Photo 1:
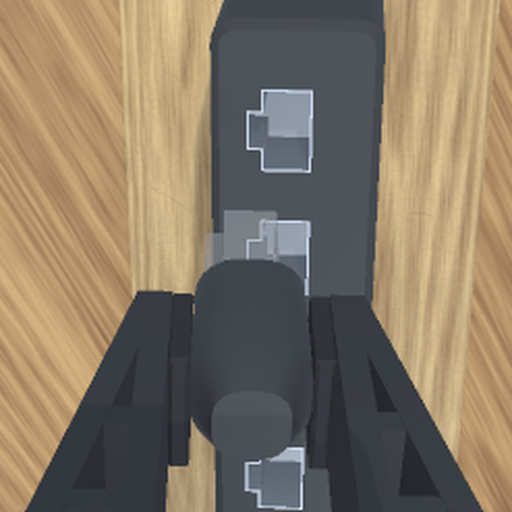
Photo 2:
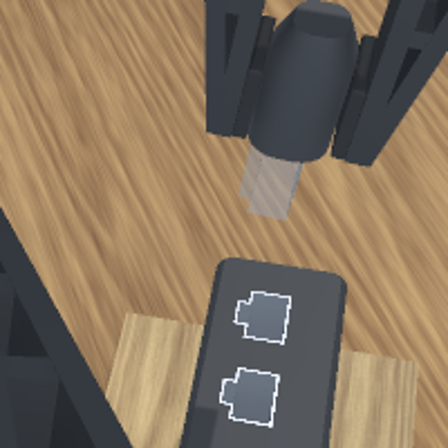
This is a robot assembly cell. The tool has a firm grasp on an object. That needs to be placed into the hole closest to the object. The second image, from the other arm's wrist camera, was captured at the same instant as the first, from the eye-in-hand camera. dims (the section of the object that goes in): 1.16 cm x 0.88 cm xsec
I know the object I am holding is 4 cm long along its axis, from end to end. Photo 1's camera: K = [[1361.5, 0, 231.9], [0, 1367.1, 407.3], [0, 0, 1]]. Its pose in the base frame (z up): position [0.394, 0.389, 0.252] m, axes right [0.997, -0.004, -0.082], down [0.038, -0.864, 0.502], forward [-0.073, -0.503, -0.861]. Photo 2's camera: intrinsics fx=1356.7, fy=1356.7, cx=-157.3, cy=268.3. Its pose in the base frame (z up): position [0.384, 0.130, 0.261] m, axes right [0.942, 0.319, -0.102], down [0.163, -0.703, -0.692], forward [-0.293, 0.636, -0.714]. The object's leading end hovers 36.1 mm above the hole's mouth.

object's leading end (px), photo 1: (248, 250)
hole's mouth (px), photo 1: (286, 131)
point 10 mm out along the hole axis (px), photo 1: (283, 154)
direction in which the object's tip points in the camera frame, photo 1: [0.00, -0.55, 0.83]
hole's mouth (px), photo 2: (267, 317)
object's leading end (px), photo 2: (271, 194)
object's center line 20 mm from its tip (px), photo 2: (295, 113)
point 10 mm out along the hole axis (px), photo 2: (273, 282)
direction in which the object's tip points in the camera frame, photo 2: [0.05, 0.64, 0.77]
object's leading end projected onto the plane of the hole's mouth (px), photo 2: (248, 328)
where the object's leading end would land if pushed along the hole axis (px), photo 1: (265, 155)

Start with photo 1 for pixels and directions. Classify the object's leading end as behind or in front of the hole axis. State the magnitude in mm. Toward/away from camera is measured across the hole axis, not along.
behind, 4.2 mm

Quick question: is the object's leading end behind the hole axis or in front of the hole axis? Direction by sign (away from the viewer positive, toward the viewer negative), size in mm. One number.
+4.2

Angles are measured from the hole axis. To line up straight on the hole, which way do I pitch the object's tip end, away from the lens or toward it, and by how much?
Away from the lens, 3°

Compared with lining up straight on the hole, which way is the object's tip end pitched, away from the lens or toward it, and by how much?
Toward the lens, 3°

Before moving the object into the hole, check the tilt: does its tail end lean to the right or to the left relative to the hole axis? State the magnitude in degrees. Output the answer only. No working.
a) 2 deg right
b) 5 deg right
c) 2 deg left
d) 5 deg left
b

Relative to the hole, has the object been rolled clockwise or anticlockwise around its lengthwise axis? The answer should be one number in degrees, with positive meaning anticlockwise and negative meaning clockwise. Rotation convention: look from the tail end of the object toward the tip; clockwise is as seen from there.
-2
